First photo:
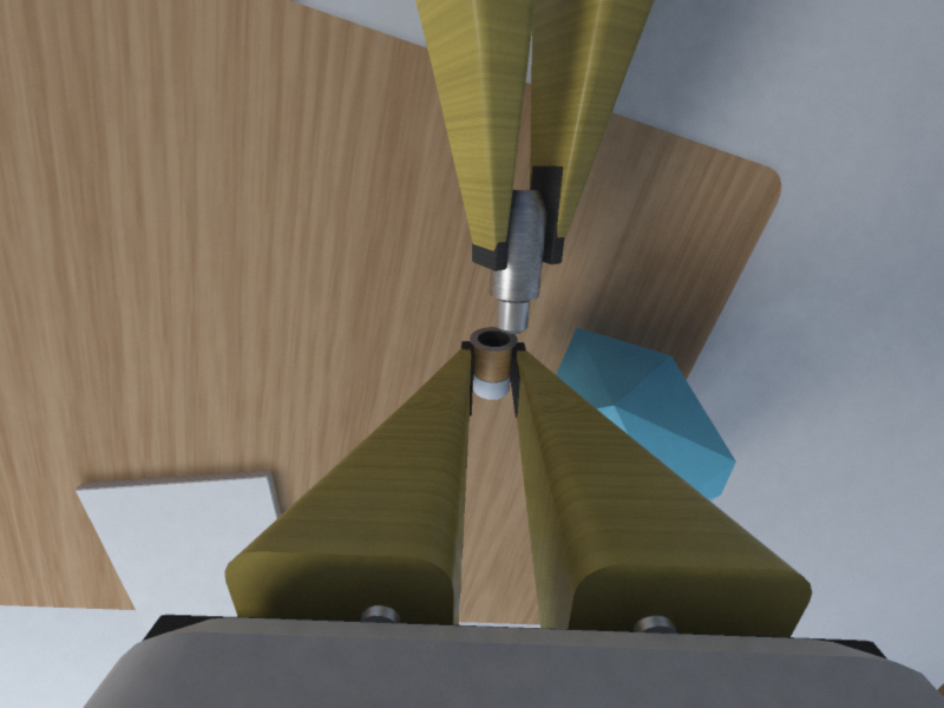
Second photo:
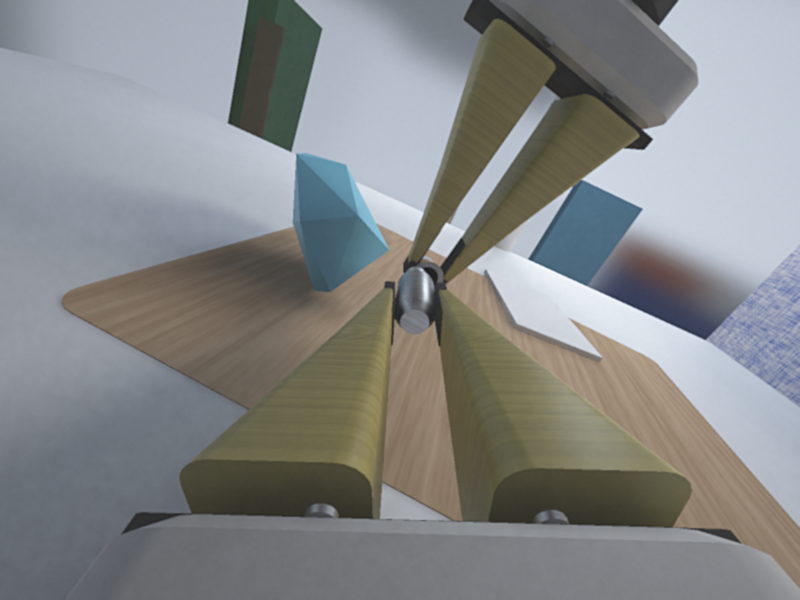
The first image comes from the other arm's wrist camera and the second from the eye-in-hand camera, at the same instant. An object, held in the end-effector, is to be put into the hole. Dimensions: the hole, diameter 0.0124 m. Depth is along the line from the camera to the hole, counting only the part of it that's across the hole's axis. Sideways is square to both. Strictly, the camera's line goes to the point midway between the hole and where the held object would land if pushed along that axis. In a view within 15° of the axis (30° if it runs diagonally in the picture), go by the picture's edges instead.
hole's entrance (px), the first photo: (493, 338)
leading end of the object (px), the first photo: (511, 330)
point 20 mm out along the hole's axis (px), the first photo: (496, 289)
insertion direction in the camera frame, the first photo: [-0.01, 0.84, 0.55]
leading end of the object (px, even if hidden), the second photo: (415, 276)
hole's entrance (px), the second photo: (427, 277)
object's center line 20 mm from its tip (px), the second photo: (415, 291)
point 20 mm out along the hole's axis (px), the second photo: (432, 288)
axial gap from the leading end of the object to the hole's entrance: 2.6 mm
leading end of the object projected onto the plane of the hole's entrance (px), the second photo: (414, 274)
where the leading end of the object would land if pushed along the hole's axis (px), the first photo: (511, 336)

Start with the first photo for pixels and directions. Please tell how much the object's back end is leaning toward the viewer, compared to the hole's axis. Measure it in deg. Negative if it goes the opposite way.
-10

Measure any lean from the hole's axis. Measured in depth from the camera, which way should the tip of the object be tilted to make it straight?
Away from the camera

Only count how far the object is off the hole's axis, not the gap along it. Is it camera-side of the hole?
No.

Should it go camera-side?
Yes.

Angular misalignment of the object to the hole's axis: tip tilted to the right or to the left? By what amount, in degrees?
0°

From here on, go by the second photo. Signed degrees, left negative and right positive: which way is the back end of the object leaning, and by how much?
-9°

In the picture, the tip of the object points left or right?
right
